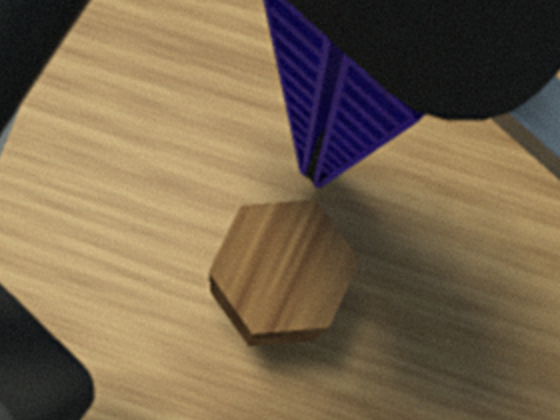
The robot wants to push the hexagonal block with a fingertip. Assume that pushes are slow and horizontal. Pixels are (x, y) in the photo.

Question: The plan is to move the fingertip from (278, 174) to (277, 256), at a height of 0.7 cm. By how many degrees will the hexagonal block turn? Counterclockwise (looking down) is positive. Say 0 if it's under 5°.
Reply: 0
